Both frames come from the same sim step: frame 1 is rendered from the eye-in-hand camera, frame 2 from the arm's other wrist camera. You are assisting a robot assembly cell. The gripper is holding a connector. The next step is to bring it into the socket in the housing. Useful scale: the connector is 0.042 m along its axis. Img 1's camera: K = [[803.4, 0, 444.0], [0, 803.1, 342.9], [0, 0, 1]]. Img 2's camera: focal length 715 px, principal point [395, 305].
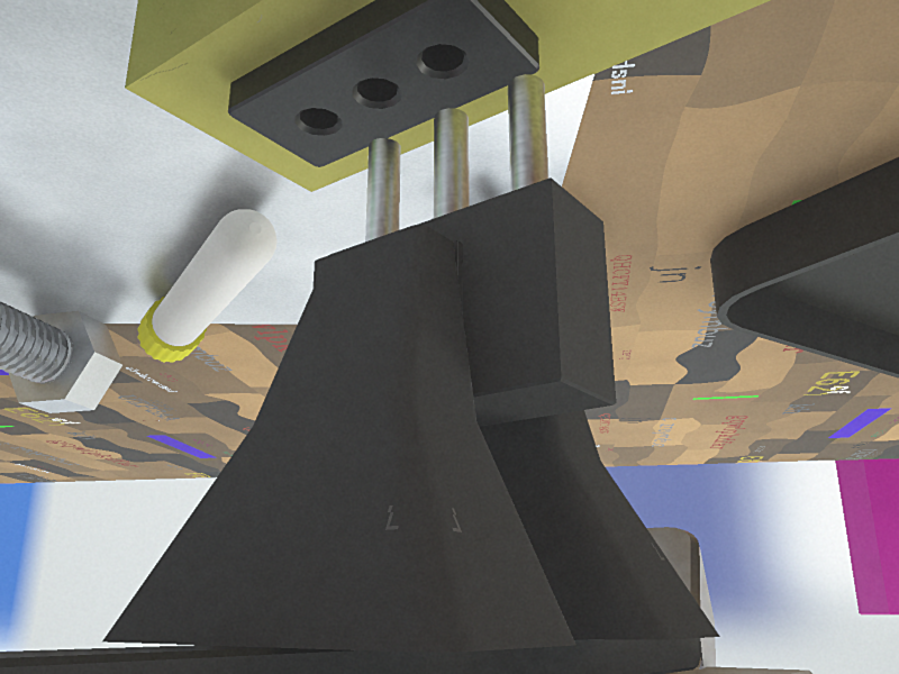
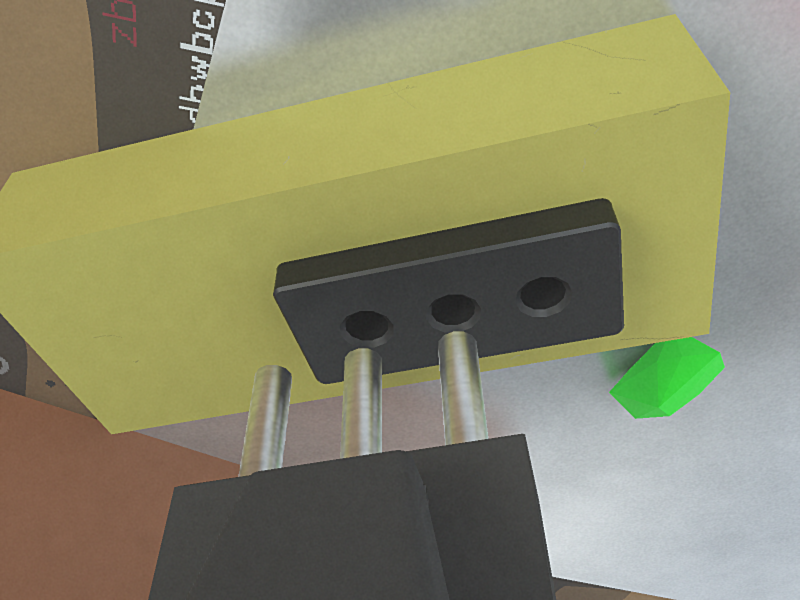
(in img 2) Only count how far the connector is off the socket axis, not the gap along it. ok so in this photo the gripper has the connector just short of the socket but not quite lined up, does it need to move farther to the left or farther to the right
farther to the right

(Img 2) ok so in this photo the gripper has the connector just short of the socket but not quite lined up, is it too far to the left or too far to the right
too far to the left

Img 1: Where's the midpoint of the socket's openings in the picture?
[377, 93]

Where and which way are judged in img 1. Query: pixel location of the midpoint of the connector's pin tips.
[451, 118]

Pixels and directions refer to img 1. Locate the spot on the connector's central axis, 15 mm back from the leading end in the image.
[451, 215]

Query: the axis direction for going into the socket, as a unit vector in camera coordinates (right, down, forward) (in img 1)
[0.00, -0.95, 0.32]

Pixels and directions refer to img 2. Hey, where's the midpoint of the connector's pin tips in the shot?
[363, 360]

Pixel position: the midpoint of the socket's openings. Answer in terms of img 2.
[453, 314]

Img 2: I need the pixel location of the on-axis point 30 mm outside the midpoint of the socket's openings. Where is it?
[473, 520]

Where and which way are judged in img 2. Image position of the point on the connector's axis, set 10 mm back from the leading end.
[361, 426]

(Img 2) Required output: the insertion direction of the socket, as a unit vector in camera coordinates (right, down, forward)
[-0.01, -0.70, 0.71]

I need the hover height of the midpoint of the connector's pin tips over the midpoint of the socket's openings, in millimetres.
8 mm

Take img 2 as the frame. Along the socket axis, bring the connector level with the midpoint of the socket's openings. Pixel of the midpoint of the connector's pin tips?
[364, 317]

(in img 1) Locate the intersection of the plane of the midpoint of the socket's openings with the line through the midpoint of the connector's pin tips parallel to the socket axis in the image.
[450, 72]

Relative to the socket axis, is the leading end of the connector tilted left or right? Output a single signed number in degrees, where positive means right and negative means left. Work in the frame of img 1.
0

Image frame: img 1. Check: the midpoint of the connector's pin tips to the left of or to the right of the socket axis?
Right

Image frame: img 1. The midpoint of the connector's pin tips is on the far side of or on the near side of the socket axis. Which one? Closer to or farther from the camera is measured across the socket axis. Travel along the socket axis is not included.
Near side

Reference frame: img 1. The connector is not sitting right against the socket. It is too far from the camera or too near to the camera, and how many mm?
Too near to the camera, by 5 mm.
